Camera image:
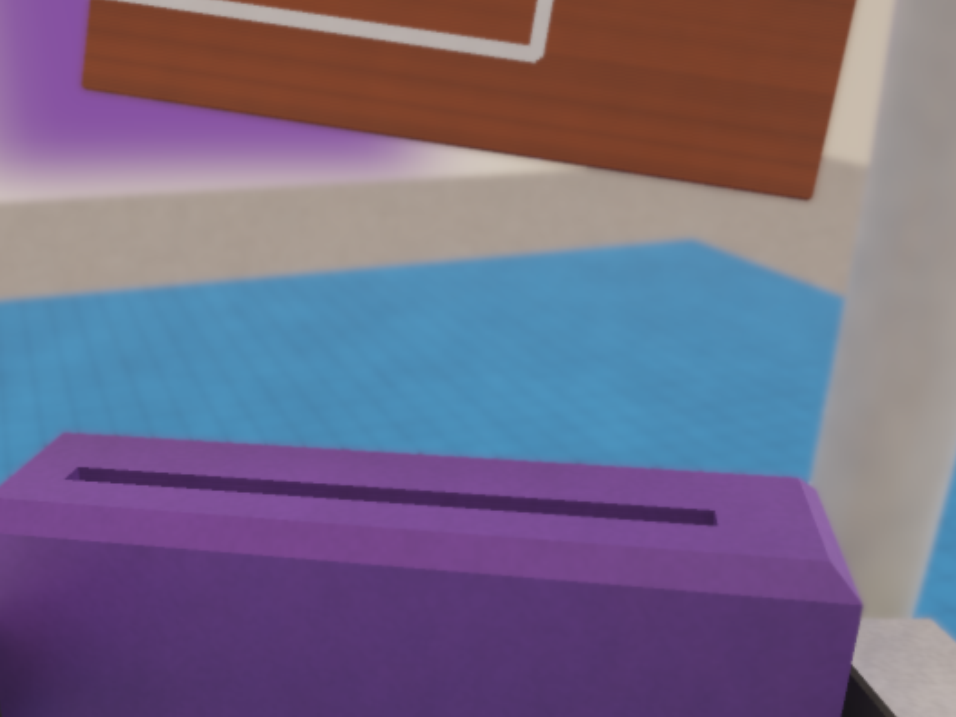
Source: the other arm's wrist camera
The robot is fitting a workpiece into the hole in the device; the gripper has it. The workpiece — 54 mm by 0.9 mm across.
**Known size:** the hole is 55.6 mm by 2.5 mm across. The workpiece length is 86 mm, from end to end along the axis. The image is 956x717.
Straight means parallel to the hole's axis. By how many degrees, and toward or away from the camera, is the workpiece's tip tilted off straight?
15 degrees, toward the camera.
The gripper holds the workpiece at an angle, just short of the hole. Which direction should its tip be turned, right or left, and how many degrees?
Right, 10 degrees
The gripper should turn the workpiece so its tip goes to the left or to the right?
So the tip goes to the right.
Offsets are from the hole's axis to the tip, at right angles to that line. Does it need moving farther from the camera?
No.
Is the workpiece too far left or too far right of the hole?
right
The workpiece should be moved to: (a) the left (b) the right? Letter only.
a
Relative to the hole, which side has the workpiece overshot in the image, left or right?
Right
